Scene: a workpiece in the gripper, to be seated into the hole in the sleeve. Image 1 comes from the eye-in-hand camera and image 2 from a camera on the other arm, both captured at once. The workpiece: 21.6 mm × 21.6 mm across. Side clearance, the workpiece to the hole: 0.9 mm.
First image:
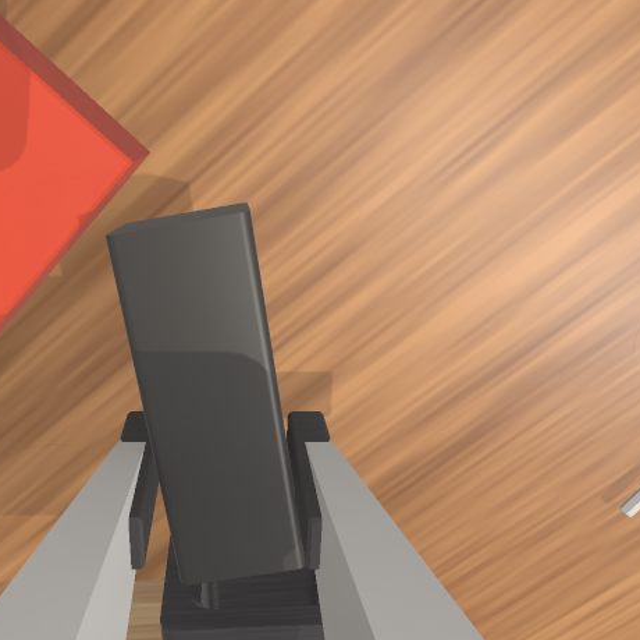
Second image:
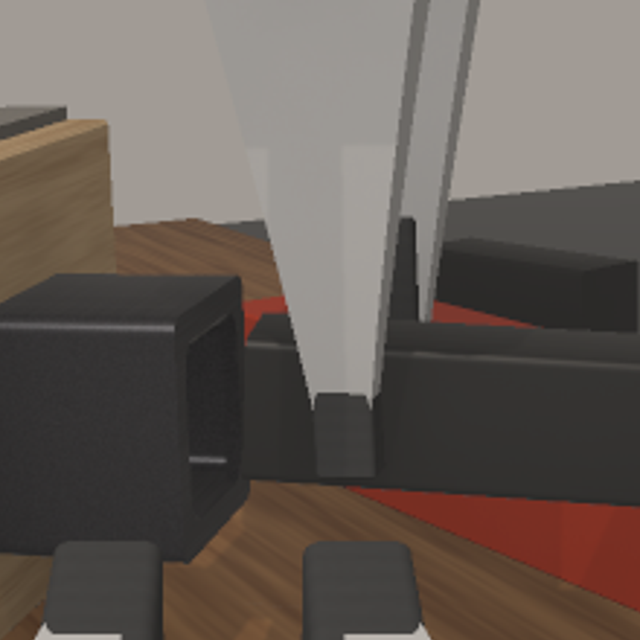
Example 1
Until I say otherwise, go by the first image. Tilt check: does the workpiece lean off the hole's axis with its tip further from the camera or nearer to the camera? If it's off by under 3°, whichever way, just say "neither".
nearer
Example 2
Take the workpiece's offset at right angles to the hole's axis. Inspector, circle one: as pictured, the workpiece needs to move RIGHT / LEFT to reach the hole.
Right
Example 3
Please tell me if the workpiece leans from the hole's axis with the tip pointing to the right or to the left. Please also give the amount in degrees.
right, 7°
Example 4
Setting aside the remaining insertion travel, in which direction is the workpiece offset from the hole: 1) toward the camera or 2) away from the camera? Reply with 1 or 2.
1
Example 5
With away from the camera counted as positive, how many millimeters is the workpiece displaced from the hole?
-2.4 mm
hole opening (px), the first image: [263, 555]
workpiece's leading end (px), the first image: [242, 541]
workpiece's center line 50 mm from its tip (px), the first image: [192, 275]
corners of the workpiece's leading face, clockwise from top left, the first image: [188, 519], [294, 503], [307, 568], [180, 586]
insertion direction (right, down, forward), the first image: [0.05, 0.94, 0.34]
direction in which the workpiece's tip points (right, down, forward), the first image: [0.17, 0.95, 0.27]
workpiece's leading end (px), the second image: [253, 393]
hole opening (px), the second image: [214, 414]
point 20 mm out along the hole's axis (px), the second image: [344, 417]
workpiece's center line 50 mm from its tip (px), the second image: [587, 415]
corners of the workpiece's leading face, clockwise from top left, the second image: [264, 309], [260, 443], [241, 482], [245, 339]
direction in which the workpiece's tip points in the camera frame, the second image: [-0.99, -0.06, 0.14]
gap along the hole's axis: 5.0 mm
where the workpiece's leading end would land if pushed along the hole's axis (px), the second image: [221, 393]
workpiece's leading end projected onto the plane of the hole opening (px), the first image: [243, 564]
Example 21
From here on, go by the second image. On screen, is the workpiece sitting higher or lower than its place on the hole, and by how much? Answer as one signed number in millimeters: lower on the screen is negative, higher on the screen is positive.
+3.2 mm
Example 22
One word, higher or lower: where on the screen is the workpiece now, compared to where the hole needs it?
higher
